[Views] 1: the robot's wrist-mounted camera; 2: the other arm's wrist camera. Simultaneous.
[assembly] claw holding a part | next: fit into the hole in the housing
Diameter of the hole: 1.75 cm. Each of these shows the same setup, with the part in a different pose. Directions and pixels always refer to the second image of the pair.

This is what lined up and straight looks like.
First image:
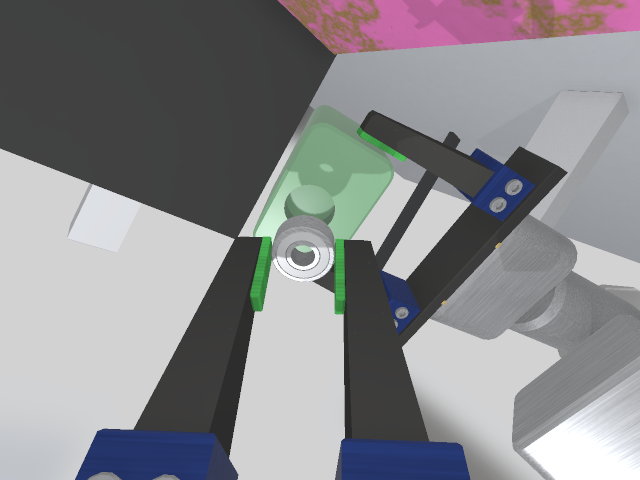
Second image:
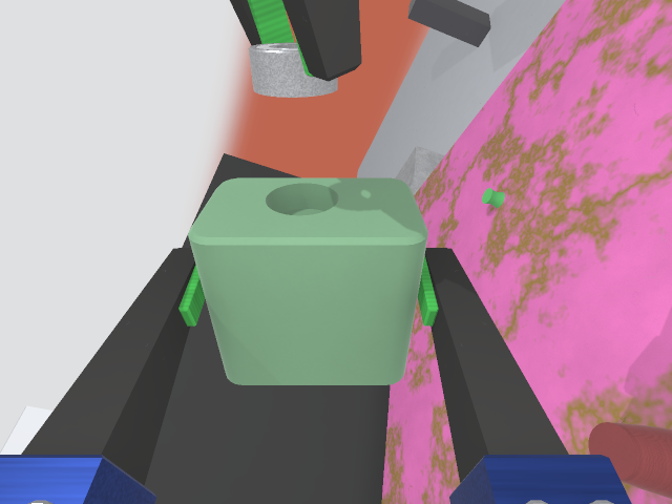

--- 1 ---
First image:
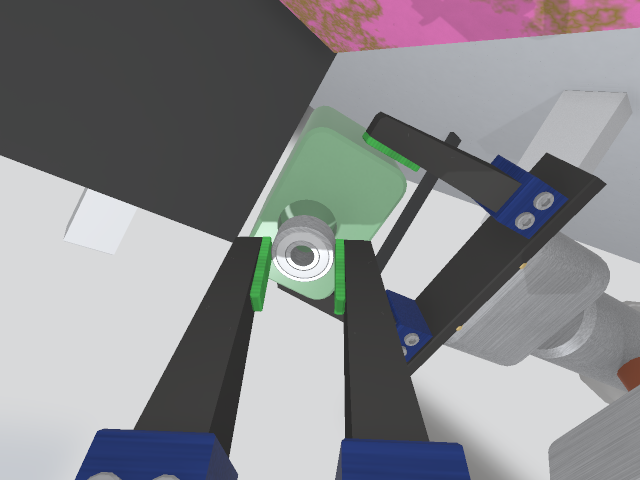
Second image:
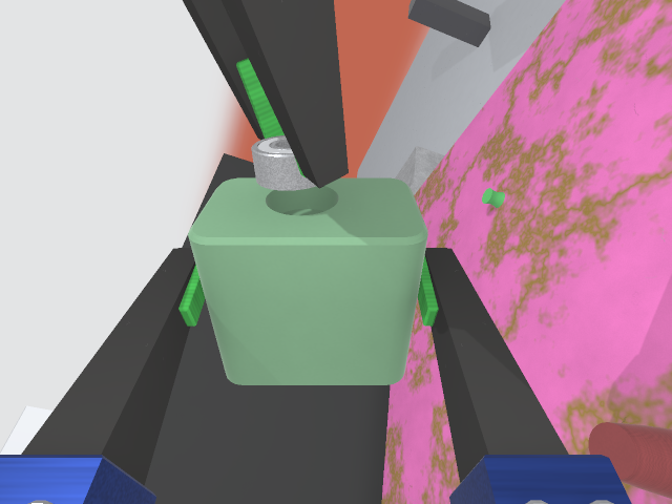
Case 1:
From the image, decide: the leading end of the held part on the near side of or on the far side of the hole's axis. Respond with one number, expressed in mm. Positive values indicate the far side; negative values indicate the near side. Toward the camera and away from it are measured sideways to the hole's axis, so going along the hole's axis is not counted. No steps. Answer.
-0.7
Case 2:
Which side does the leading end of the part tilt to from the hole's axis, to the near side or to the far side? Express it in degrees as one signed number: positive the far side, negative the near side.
-3
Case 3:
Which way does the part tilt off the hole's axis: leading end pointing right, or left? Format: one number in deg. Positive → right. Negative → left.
1
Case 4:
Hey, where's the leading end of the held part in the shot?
[293, 176]

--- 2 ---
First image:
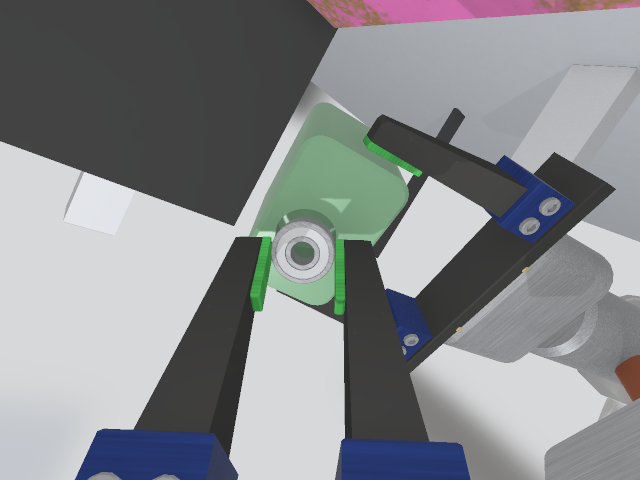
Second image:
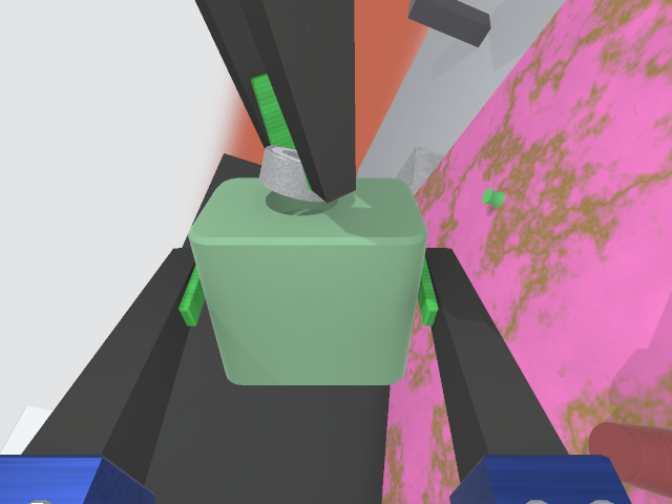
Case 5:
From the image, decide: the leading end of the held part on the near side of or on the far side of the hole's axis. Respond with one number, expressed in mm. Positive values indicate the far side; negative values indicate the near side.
-0.7
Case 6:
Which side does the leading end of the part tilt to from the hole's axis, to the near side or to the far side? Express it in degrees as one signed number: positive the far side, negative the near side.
-9
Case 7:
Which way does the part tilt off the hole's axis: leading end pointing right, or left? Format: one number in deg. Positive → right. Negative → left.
-17
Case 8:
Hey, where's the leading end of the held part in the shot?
[294, 188]

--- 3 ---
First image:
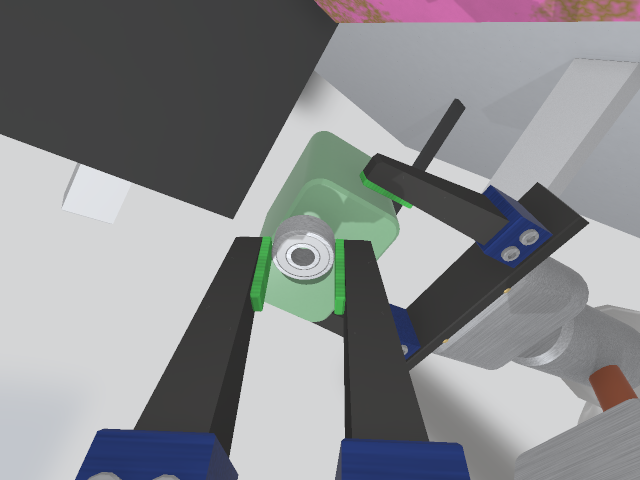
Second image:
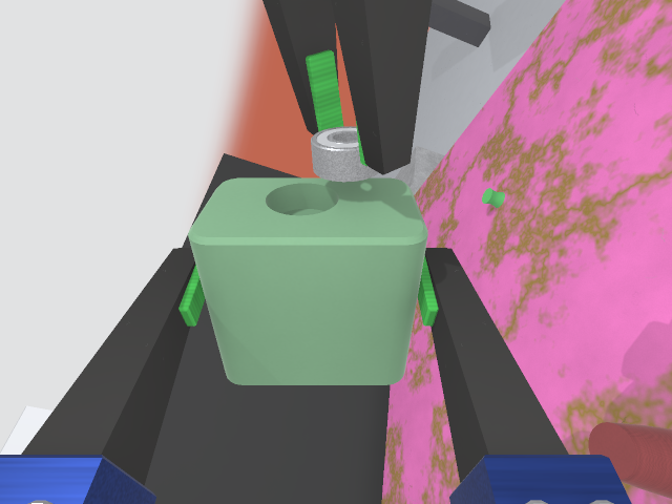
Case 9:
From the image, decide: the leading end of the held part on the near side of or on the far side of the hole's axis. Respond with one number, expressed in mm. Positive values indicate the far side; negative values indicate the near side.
5.6
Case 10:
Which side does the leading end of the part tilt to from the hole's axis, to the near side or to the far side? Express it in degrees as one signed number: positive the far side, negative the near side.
1
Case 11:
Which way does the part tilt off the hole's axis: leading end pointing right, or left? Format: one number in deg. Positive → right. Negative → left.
3
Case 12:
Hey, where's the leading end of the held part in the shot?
[347, 167]
